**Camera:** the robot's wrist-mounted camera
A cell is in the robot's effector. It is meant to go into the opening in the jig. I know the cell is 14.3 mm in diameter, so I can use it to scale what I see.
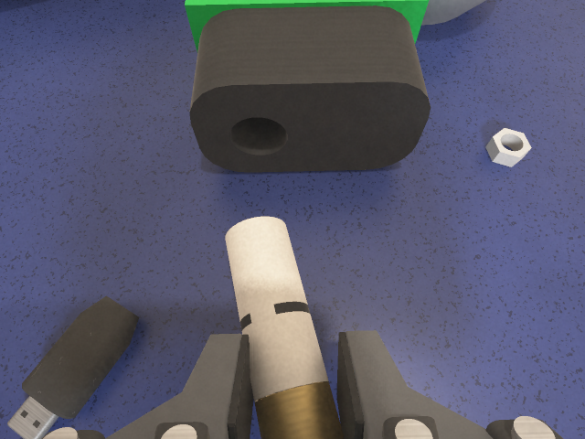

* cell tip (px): [255, 232]
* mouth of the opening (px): [258, 137]
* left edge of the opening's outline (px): [229, 136]
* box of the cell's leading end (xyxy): [224, 215, 285, 247]
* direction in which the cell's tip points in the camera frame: [-0.24, -0.84, 0.49]

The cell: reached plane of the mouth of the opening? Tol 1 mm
no
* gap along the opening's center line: 26 mm
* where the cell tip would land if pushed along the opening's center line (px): [258, 142]

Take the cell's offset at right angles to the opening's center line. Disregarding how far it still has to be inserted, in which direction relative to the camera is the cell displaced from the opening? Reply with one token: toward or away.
away

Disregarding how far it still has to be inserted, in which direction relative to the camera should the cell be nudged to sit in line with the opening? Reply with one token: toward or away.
toward

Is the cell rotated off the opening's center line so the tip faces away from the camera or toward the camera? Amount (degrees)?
away, 4°

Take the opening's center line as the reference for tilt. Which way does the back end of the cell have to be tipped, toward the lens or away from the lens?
Away from the lens

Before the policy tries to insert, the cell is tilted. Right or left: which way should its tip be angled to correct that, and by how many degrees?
Right, 12 degrees

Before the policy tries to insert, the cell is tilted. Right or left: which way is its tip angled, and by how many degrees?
Left, 12 degrees
